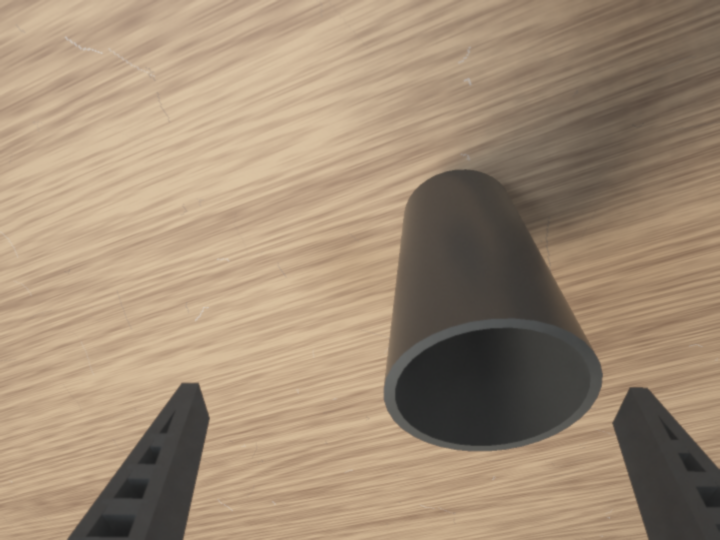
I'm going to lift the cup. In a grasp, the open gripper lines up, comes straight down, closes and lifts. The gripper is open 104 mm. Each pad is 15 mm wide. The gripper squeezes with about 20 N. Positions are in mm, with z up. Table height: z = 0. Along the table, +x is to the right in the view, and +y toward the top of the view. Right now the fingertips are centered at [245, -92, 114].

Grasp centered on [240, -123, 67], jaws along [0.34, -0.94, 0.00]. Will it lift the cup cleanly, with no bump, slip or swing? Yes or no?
No
